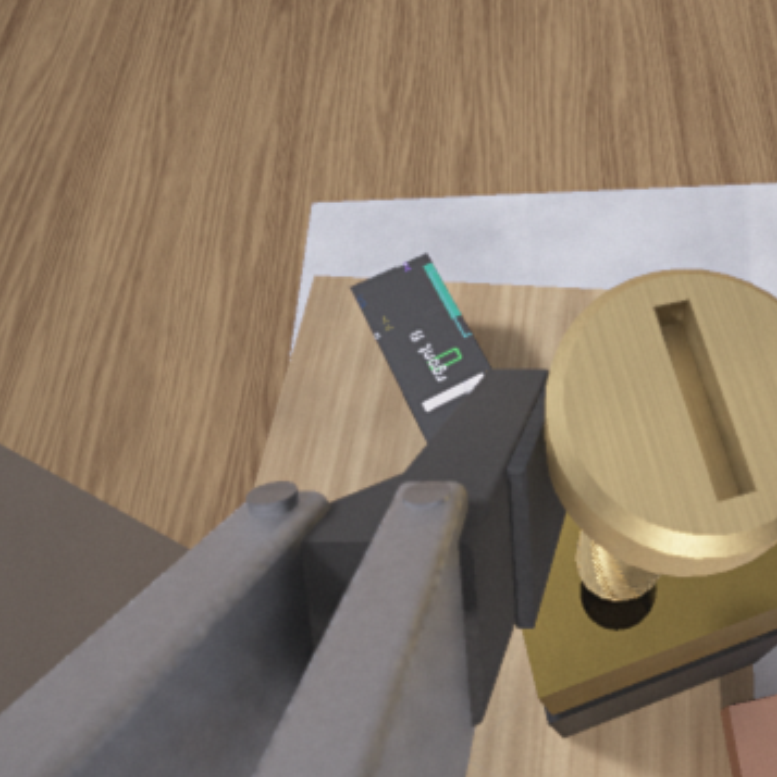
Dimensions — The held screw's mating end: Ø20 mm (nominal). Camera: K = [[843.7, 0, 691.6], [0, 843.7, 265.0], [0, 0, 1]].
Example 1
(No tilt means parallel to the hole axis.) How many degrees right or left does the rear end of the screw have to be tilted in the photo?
5.5° left.

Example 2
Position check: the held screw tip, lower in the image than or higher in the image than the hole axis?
lower

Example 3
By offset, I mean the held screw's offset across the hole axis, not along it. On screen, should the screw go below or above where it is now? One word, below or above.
above

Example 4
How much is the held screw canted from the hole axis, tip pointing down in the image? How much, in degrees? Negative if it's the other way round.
-1.4

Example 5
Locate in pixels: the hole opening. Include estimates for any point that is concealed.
x=618, y=589

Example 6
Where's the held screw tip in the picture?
x=619, y=554

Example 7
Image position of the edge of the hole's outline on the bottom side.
x=616, y=630

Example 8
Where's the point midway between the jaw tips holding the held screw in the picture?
x=692, y=434

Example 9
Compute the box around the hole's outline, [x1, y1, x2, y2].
[579, 549, 656, 630]

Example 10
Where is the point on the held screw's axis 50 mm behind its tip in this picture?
x=650, y=495

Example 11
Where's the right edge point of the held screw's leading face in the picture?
x=660, y=556

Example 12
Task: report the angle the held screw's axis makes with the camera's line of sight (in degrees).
12.4°

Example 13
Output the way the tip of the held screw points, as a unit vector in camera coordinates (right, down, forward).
[-0.18, 0.49, 0.85]

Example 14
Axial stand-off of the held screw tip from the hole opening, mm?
Hard to tell from nearly end-on: probably 41 to 67 mm. A side view would help.

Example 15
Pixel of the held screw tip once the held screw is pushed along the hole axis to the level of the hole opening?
x=618, y=593

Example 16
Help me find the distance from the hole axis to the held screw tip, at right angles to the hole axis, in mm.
1.0 mm
